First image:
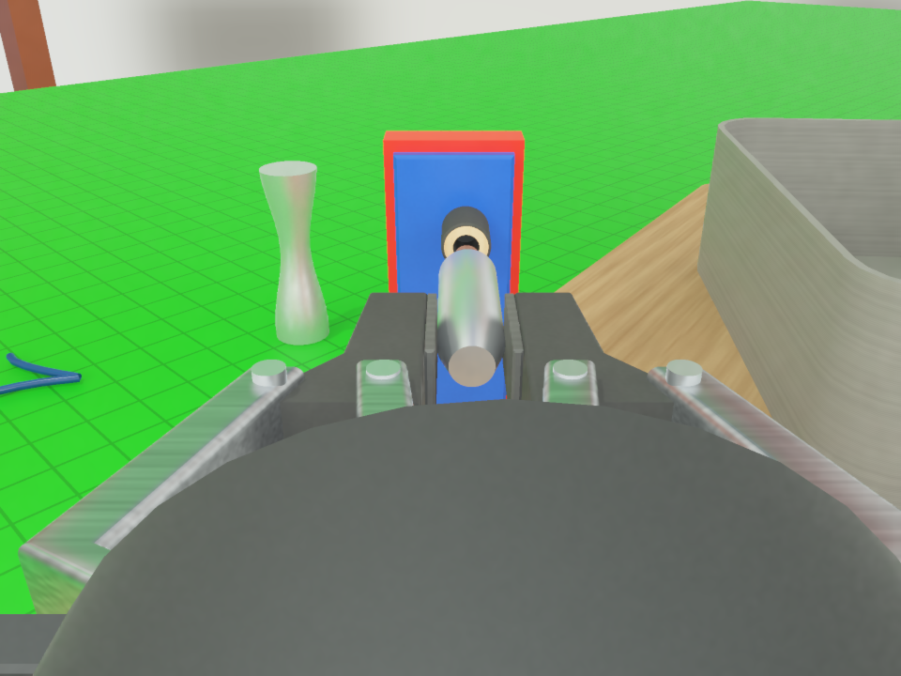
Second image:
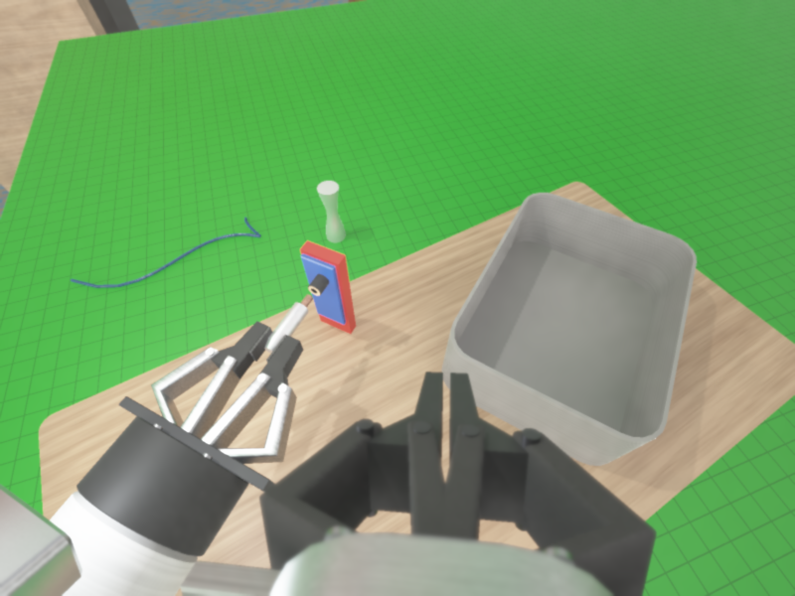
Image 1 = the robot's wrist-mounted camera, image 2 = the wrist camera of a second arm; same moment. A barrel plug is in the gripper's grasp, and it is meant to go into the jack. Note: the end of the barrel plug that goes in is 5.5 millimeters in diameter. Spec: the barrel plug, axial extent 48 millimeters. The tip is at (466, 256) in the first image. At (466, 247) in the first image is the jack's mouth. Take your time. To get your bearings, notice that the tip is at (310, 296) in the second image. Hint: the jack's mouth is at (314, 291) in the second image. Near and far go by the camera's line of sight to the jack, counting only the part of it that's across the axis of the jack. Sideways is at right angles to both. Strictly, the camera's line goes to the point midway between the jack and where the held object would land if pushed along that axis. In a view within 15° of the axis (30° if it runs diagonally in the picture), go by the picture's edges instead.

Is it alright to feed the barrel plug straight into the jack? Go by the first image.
Yes. It's lined up and straight, so push it straight in.
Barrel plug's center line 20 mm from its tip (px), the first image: (468, 294)
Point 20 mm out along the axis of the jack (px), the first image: (467, 283)
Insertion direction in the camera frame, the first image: [0.00, -0.46, 0.89]
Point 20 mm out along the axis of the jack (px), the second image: (298, 312)
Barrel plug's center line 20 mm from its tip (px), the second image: (294, 317)
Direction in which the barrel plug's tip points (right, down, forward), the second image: [0.44, -0.73, 0.52]
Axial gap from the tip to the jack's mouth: 5 mm
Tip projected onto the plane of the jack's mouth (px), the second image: (314, 291)
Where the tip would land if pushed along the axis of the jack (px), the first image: (466, 247)
